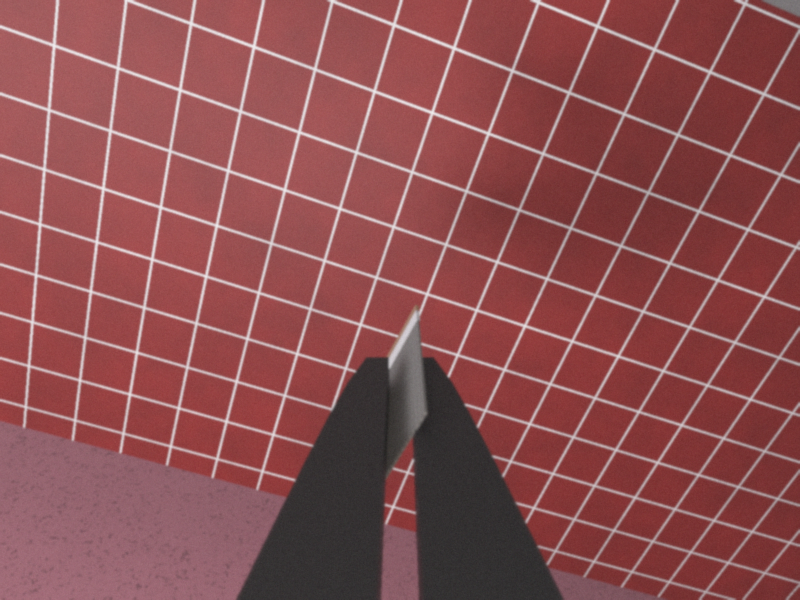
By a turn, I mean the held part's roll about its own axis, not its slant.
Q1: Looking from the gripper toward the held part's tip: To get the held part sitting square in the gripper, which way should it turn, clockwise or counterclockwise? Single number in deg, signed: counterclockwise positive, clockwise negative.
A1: 27
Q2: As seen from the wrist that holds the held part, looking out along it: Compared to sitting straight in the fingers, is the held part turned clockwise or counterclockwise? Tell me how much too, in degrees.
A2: Clockwise, 27°
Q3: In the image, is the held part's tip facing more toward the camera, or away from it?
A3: Away
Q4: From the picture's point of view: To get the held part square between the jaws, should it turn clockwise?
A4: No
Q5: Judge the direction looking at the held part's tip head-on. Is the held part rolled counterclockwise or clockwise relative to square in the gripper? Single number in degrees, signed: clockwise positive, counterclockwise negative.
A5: -27
